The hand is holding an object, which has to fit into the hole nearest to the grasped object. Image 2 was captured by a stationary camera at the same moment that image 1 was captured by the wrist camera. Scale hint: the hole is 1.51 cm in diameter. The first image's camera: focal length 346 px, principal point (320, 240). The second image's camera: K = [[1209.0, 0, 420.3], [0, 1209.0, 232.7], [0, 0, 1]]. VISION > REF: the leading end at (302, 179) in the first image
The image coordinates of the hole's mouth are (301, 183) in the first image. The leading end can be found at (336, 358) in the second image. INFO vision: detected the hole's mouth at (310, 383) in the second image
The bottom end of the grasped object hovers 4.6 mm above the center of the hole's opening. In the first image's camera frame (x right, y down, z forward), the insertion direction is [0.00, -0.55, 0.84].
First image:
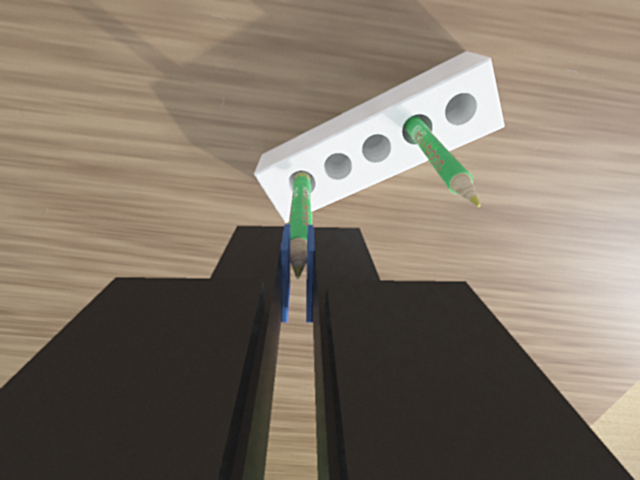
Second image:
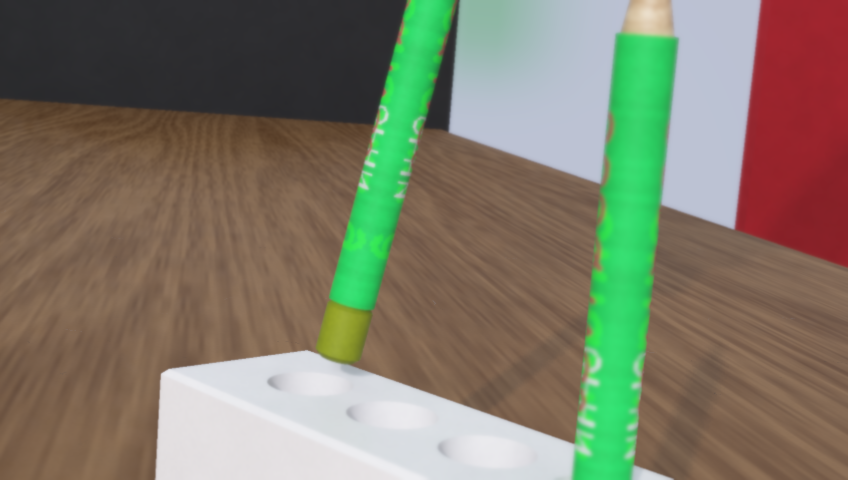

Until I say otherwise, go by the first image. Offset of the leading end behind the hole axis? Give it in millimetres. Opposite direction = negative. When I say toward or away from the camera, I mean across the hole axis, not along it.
-4
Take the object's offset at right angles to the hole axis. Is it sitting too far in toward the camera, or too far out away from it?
Too far in toward the camera
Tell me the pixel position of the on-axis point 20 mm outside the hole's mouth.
(299, 200)
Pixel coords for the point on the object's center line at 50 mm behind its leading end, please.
(300, 209)
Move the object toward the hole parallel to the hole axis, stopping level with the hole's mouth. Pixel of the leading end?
(302, 175)
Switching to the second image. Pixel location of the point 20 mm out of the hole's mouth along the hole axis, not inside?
(318, 270)
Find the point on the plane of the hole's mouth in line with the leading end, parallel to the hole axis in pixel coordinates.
(334, 384)
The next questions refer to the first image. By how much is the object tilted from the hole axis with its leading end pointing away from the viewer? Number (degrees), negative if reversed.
10.6
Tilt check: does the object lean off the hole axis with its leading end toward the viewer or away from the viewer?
Away
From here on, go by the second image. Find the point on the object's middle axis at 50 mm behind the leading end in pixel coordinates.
(411, 79)
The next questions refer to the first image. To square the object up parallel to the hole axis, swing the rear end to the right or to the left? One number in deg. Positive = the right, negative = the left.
-1.0
